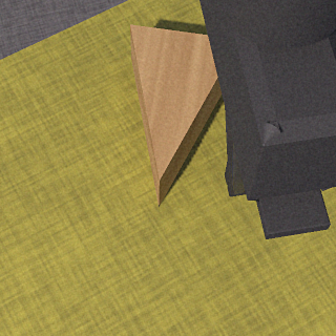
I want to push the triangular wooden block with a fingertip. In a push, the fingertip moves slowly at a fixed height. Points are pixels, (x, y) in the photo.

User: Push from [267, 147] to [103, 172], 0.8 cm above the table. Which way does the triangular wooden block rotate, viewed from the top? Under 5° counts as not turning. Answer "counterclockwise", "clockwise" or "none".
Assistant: clockwise
